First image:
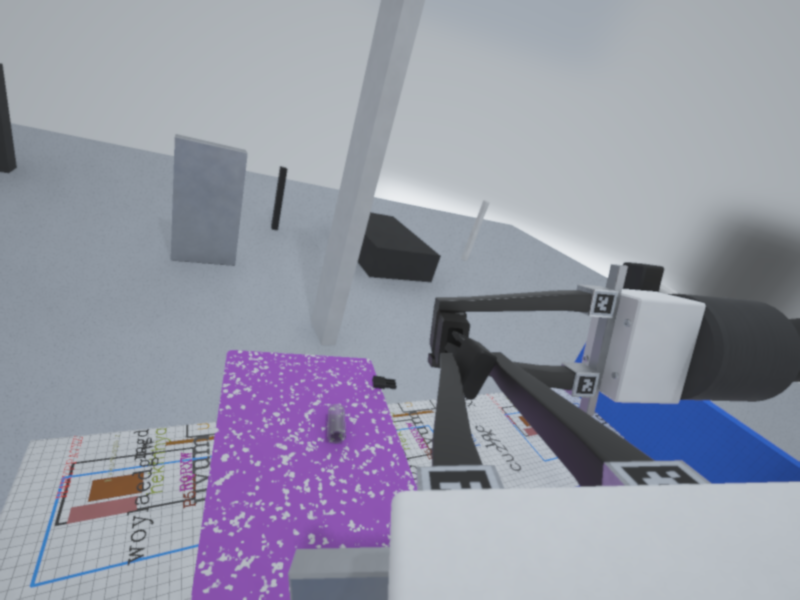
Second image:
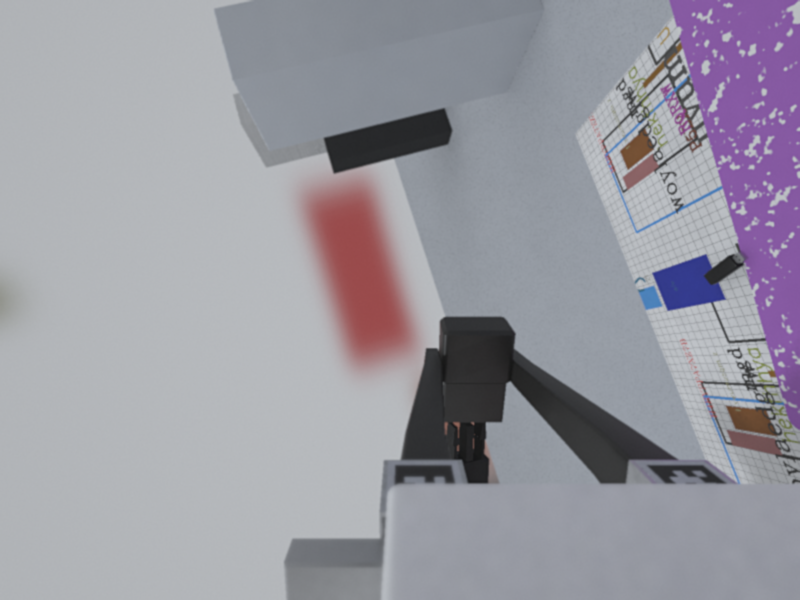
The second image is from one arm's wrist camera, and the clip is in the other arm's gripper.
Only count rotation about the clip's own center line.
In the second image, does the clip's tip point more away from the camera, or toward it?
Toward

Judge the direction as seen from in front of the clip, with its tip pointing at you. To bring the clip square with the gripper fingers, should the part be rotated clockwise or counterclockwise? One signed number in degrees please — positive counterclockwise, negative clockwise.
-29

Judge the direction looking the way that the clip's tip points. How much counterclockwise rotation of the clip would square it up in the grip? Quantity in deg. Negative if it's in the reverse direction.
+29

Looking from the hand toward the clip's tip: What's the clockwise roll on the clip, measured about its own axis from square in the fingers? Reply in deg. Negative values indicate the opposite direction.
+29
